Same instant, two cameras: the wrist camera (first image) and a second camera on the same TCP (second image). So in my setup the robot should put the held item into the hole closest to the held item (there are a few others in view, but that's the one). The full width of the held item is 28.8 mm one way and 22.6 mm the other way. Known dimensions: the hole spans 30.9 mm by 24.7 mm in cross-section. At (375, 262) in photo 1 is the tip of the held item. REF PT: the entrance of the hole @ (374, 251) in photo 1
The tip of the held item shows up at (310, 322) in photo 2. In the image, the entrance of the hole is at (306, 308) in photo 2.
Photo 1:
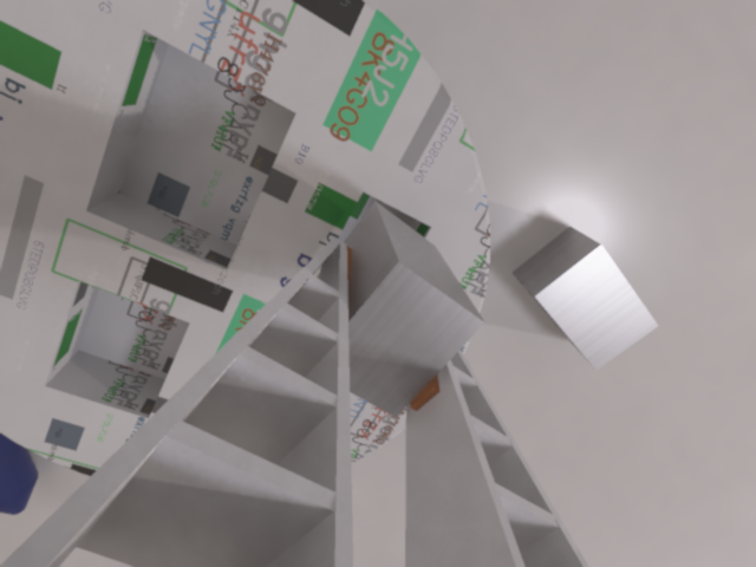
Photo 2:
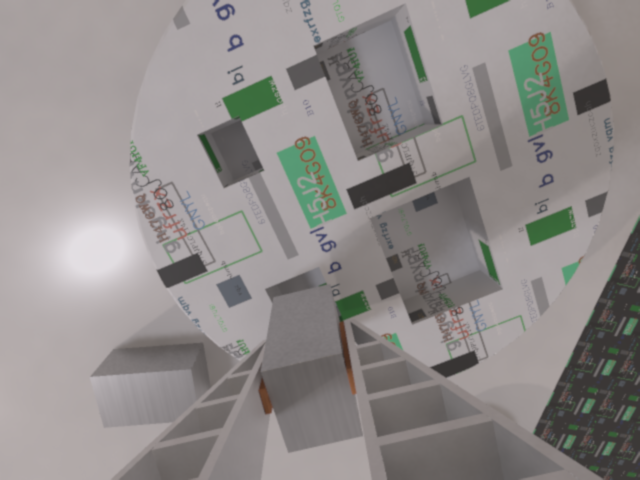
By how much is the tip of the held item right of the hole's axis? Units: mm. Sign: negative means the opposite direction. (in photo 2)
1.5

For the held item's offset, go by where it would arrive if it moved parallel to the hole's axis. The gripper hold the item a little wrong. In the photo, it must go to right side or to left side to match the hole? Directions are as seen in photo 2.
Left side
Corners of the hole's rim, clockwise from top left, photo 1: (363, 191), (431, 227), (384, 305), (318, 276)
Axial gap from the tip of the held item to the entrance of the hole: 12.2 mm
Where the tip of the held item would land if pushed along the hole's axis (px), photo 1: (371, 248)
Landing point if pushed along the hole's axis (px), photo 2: (310, 308)

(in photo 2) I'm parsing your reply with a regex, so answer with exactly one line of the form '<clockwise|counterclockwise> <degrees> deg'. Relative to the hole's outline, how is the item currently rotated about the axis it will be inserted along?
clockwise 9 deg

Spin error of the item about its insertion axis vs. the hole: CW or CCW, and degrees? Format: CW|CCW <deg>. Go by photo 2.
CW 9

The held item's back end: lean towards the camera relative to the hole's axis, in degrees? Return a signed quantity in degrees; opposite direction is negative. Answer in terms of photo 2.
0
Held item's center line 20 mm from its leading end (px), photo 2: (311, 351)
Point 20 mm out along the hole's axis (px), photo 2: (307, 333)

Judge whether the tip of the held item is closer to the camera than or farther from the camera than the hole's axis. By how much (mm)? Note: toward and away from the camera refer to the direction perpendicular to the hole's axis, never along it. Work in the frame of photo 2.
0.1 mm farther
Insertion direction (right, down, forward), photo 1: [-0.10, -0.41, 0.91]
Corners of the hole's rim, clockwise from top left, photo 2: (264, 289), (319, 266), (346, 327), (294, 347)
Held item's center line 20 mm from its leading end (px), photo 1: (382, 290)
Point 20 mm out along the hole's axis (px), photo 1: (381, 276)

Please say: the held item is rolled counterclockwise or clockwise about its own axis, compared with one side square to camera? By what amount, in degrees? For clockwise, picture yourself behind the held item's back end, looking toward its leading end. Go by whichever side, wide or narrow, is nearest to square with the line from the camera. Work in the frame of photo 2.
12° counterclockwise
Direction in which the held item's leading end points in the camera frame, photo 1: [-0.10, -0.41, 0.91]
